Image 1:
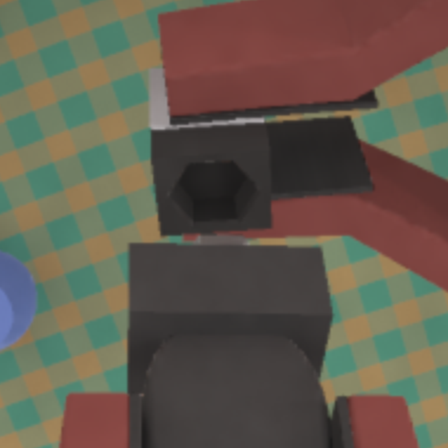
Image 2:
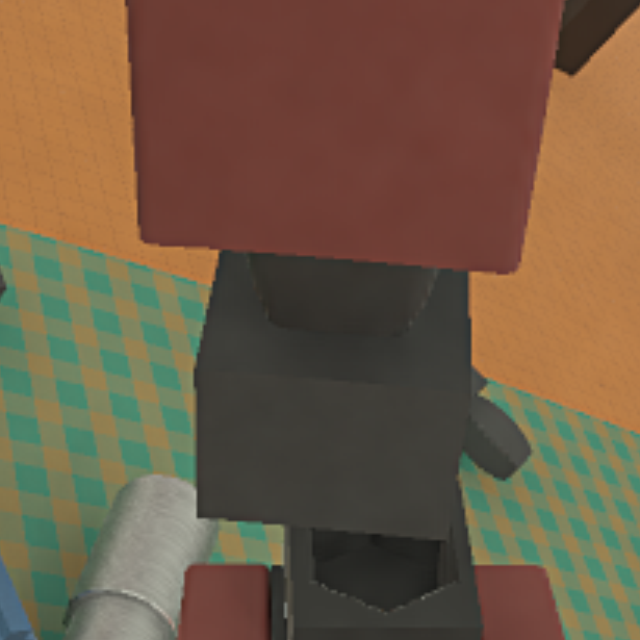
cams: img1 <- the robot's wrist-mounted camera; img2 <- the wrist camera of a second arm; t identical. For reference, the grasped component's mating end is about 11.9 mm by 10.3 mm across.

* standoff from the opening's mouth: 9.0 mm
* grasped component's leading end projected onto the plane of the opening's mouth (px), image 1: [215, 218]
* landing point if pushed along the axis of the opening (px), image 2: [323, 549]
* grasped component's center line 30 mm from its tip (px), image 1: [232, 431]
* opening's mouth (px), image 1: [213, 194]
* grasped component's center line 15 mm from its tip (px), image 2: [341, 301]
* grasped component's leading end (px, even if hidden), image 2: [329, 465]
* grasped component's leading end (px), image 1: [219, 260]
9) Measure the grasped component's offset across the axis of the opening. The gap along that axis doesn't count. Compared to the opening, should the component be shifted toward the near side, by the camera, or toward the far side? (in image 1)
Toward the near side, 4.6 mm.
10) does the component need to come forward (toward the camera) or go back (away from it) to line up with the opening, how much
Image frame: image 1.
forward, 4.6 mm
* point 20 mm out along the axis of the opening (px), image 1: [221, 292]
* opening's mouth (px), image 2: [381, 548]
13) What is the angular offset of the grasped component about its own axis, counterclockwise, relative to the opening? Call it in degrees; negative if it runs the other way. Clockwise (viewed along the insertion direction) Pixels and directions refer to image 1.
-7
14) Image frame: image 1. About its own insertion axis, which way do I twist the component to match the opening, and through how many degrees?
Counterclockwise, through 7 degrees.
